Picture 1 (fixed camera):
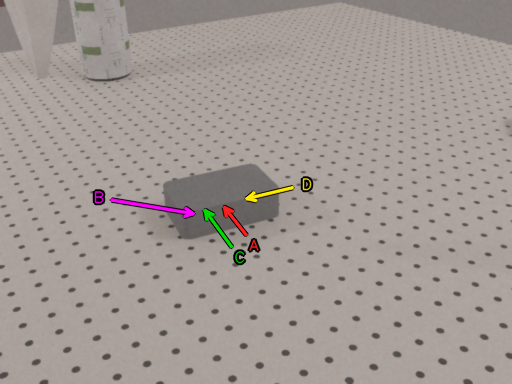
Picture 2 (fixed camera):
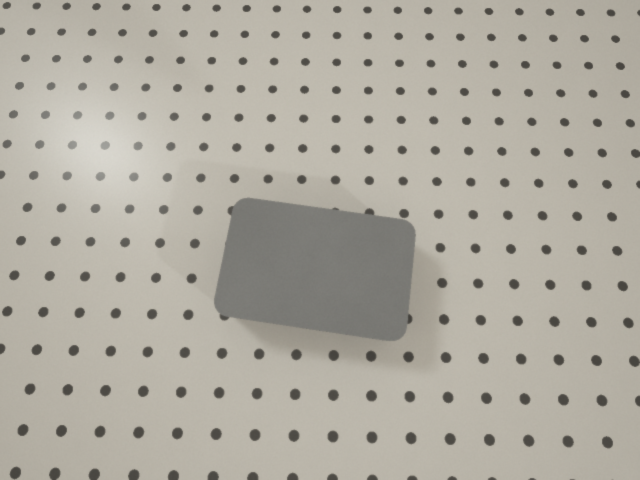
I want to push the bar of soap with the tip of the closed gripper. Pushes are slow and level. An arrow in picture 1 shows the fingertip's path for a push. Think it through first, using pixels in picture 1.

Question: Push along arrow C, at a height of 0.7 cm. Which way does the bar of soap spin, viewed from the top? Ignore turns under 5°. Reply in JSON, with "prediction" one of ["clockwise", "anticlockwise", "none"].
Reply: Center of mass: [221, 199]
Path: [231, 246] to [205, 210]
Looking along the push, its line passes 1.5 cm left of the center of mass.
Pushing on the left turns it clockwise.
Answer: {"prediction": "clockwise"}
